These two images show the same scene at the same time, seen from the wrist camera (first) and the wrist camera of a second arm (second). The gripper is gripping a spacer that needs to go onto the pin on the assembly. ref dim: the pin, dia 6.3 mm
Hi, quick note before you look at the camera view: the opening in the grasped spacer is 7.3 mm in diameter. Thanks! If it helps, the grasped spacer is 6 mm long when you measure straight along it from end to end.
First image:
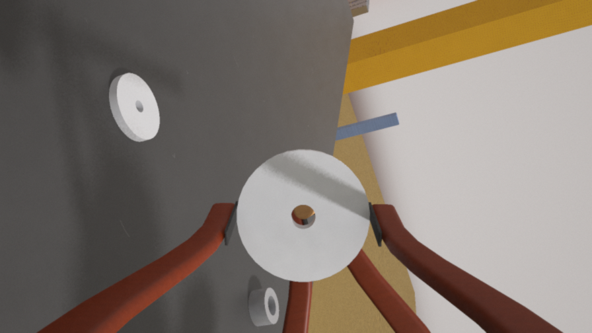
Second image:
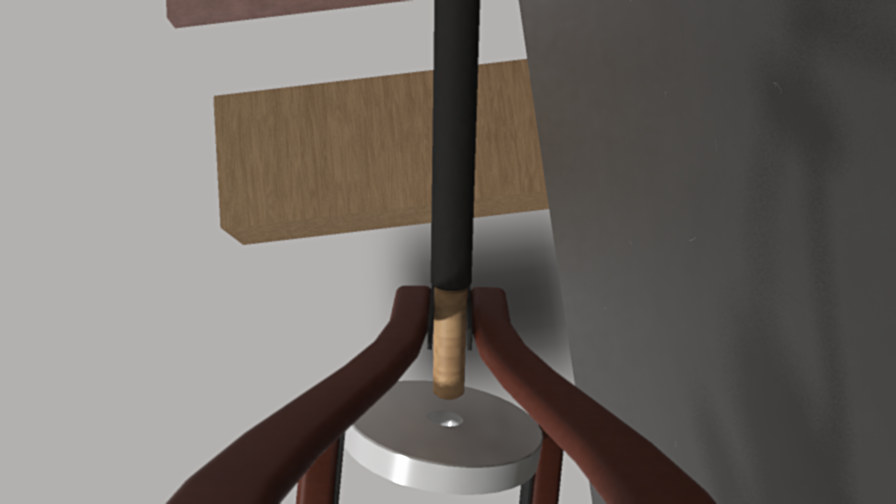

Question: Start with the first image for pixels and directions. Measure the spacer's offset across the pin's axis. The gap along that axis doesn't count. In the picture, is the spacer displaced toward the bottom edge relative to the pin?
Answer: Yes
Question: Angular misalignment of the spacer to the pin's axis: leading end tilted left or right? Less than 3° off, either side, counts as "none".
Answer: left
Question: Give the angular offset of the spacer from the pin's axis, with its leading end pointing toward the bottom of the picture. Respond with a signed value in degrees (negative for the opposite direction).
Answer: -5
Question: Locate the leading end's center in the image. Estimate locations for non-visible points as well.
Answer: (303, 213)
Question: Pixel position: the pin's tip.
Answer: (302, 209)
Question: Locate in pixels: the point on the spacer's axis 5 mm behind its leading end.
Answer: (303, 216)
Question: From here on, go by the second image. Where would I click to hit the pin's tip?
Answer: (448, 393)
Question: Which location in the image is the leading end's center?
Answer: (444, 418)
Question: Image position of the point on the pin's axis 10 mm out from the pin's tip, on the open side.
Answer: (447, 437)
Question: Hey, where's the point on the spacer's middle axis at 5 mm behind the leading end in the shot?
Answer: (441, 441)
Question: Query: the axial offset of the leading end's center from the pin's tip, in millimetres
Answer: 4.9 mm
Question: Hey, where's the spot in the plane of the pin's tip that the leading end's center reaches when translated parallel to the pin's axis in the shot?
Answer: (445, 396)
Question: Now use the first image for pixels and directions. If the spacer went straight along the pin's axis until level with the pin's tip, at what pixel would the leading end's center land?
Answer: (305, 212)
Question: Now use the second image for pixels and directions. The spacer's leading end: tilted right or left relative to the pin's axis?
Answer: right
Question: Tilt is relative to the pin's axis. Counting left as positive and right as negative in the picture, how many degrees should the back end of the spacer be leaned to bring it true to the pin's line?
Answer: -7°
